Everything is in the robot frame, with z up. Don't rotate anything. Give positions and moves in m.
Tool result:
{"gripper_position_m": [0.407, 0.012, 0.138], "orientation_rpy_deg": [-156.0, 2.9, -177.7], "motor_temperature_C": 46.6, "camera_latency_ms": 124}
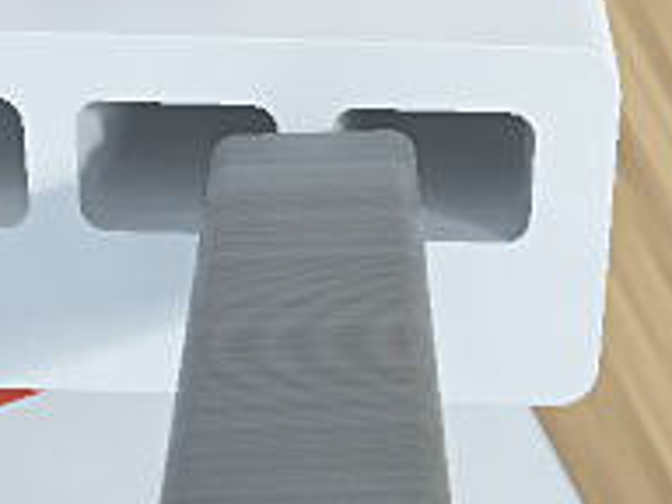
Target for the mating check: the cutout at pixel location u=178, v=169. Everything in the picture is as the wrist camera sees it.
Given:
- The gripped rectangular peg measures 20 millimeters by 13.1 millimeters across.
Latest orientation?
[-156.0, 2.9, -177.7]
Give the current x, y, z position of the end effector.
[0.407, 0.012, 0.138]
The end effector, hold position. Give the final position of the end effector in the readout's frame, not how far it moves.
[0.407, 0.012, 0.138]
